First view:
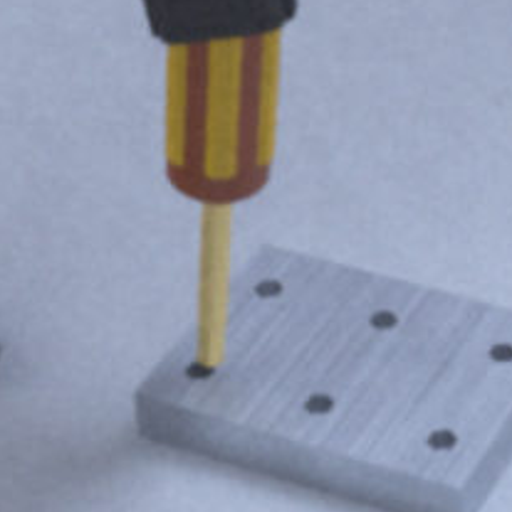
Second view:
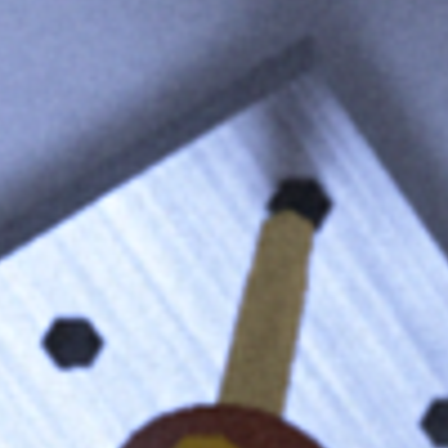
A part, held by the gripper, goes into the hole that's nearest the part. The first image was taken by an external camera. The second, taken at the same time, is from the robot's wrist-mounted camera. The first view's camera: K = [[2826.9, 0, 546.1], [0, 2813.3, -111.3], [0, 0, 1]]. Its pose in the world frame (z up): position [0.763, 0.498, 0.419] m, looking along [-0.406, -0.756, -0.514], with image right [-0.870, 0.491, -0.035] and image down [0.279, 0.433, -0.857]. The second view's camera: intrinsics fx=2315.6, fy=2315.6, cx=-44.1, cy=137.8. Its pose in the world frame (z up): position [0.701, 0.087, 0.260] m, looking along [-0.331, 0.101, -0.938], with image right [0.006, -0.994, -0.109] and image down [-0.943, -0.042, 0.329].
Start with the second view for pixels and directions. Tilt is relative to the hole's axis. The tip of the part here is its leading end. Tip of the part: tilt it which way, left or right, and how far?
7° to the left

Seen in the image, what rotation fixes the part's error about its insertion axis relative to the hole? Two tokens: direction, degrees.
clockwise 24

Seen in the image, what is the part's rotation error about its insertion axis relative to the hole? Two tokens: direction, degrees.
anticlockwise 24

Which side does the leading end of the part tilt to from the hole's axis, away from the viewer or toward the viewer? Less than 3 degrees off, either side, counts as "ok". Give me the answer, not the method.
toward

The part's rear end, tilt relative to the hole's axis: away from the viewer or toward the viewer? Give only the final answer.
away

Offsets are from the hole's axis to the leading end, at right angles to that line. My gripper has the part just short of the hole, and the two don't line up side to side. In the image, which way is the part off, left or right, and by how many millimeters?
Left, 1 mm

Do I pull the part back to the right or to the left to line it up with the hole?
right

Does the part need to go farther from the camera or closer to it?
Closer to the camera, by 2 mm.
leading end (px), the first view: (210, 358)
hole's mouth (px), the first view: (200, 369)
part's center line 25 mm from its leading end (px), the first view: (214, 265)
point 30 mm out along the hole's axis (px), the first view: (185, 251)
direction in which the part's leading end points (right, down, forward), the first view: [-0.10, 0.82, 0.56]
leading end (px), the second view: (287, 235)
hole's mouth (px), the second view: (299, 206)
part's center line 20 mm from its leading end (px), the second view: (266, 333)
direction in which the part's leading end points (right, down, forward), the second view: [0.22, -0.40, 0.89]
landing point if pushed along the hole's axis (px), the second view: (286, 225)
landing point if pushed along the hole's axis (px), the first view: (212, 369)

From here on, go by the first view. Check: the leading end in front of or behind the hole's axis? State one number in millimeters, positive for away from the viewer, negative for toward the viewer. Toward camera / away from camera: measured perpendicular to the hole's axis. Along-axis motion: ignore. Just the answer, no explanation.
0

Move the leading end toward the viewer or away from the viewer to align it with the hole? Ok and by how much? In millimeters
0 mm
